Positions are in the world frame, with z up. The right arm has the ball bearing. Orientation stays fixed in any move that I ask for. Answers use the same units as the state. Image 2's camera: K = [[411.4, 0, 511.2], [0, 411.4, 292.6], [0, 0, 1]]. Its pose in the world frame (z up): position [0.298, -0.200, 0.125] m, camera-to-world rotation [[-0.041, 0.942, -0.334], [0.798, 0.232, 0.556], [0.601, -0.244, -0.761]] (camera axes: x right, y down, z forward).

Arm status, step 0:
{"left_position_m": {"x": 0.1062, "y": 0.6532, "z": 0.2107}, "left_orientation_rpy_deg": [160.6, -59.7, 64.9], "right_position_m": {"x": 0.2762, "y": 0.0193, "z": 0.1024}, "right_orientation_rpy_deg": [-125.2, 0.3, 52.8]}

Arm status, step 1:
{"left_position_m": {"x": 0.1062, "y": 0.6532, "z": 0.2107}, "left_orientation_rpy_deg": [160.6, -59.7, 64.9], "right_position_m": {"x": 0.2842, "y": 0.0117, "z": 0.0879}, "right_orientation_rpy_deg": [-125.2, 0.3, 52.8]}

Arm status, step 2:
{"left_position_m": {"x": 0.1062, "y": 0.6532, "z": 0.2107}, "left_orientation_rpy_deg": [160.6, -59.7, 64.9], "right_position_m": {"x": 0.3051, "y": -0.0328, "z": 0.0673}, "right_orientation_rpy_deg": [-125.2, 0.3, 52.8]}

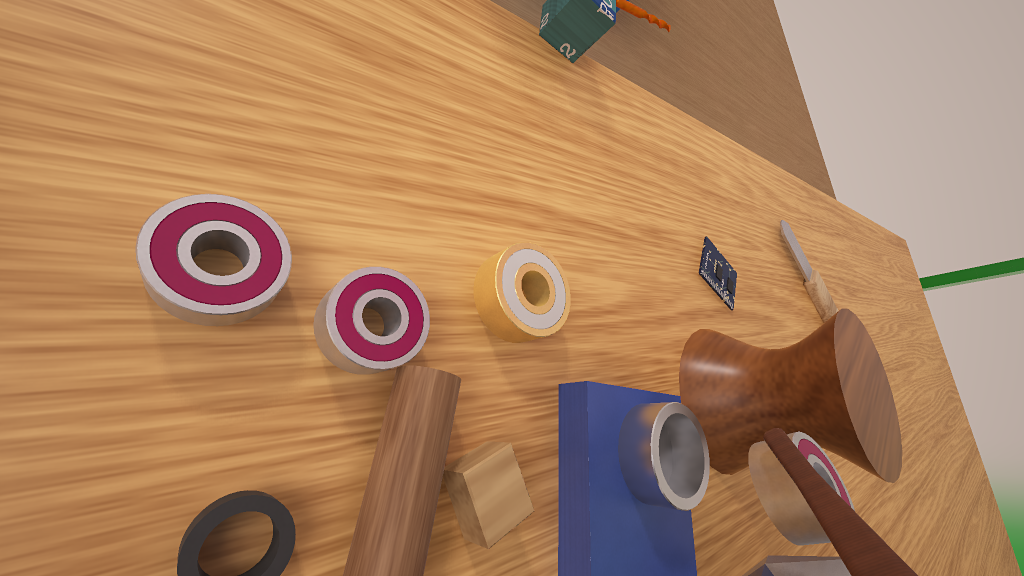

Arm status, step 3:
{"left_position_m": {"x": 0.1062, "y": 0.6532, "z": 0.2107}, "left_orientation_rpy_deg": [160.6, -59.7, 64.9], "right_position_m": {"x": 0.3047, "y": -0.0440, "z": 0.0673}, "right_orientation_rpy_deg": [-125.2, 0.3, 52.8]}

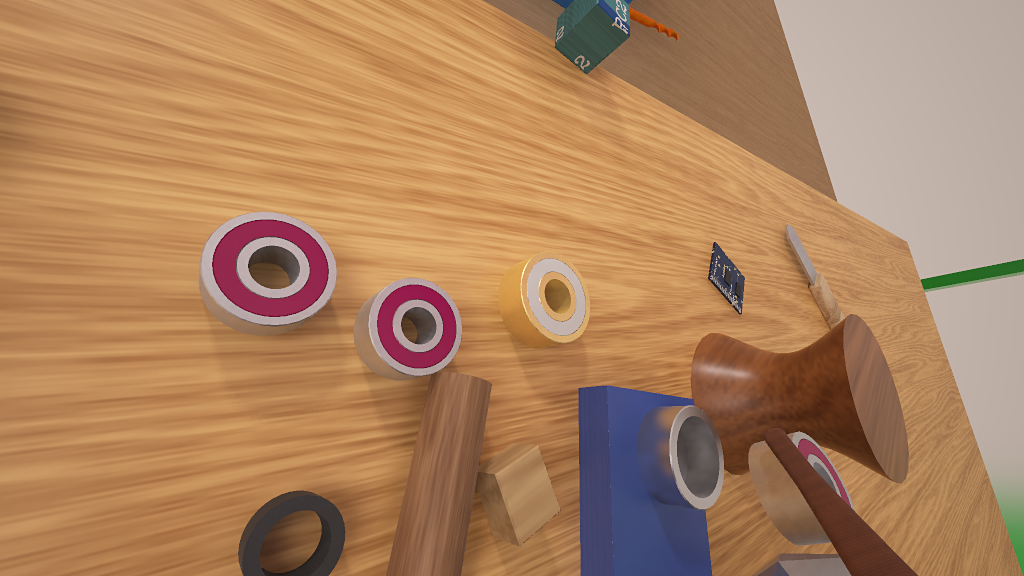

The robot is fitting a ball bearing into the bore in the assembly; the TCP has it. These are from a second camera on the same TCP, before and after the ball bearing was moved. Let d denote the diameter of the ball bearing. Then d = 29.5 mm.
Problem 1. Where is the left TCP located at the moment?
{"x": 0.1062, "y": 0.6532, "z": 0.2107}
